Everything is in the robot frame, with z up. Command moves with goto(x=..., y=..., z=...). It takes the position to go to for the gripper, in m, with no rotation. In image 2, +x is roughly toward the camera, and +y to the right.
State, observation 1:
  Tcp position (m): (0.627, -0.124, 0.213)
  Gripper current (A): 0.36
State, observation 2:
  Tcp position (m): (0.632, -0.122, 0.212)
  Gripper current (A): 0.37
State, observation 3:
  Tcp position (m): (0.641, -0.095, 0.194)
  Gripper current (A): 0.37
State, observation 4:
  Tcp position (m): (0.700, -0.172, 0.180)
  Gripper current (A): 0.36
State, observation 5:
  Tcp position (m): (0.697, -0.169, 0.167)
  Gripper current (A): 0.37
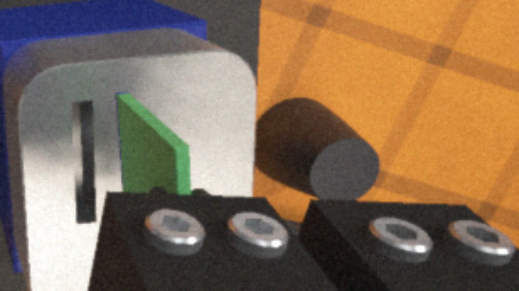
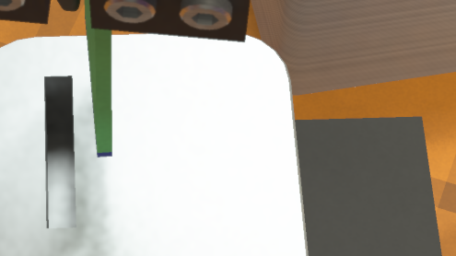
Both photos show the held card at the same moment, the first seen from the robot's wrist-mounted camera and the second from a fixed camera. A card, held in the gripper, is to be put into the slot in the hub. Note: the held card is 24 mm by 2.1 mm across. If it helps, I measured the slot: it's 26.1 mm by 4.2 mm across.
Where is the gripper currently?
(0.697, -0.169, 0.167)

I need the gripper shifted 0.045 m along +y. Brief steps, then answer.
Now at (0.697, -0.169, 0.167)
Move by (0.000, 0.045, 0.000)
x: 0.697 + 0.000 = 0.697
y: -0.169 + 0.045 = -0.124
z: 0.167 + 0.000 = 0.167
=> goto(x=0.697, y=-0.124, z=0.167)

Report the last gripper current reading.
0.37 A

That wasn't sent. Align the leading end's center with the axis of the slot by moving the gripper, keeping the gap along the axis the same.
goto(x=0.703, y=-0.174, z=0.167)
